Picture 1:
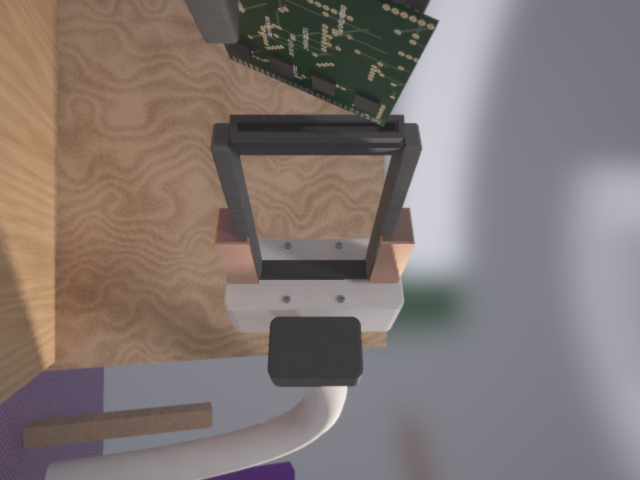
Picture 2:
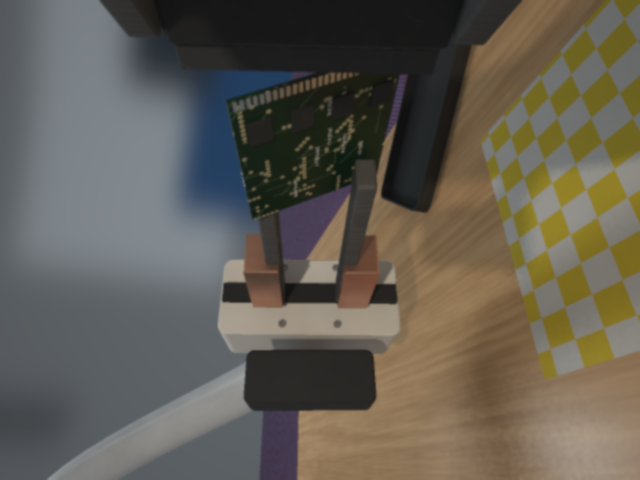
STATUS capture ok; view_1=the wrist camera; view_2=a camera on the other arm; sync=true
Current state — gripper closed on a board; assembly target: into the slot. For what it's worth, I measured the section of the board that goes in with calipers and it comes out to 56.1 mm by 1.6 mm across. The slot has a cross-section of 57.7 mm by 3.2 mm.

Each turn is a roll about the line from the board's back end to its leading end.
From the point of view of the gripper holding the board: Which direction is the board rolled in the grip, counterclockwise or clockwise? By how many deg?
clockwise, 24 deg
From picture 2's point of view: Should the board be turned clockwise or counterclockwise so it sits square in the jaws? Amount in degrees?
clockwise, 24 deg
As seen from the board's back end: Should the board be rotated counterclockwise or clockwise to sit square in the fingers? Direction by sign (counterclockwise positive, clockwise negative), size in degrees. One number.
24
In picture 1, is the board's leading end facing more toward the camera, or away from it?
away
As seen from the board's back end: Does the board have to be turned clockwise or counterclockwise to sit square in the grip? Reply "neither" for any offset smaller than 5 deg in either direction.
counterclockwise
